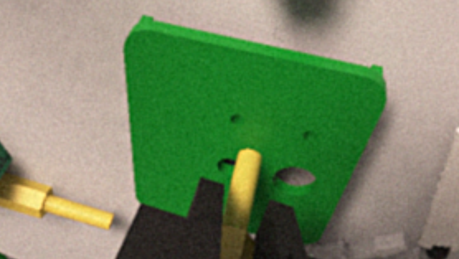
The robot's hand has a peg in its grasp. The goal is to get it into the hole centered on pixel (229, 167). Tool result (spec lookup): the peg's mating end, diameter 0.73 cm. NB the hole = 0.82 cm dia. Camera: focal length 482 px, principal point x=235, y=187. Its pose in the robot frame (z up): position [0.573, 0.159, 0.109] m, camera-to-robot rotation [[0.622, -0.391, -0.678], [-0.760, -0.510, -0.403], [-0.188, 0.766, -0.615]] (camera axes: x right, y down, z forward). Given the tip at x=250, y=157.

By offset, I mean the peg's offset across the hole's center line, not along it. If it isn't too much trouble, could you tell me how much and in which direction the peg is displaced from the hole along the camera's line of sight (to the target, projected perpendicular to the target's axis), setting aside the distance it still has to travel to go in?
7.5 mm toward the camera
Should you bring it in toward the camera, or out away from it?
Out away from it
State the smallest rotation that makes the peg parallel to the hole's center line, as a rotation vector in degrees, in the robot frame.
[-3, 5, 0]
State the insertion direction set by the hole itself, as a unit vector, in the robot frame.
[0.00, 0.00, -1.00]
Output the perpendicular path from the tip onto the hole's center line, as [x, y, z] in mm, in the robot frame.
[-9.2, 0.8, 0.0]
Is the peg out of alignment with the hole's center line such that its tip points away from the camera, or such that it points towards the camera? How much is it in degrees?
Towards, 6°
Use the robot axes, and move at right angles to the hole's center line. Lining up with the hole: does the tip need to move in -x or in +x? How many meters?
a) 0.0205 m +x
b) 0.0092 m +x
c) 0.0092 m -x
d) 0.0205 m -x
c
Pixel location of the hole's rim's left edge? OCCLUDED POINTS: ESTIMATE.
x=217, y=164
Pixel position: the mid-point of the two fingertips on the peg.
x=233, y=224
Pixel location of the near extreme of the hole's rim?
x=231, y=159
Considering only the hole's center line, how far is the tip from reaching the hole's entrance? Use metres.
0.0005 m
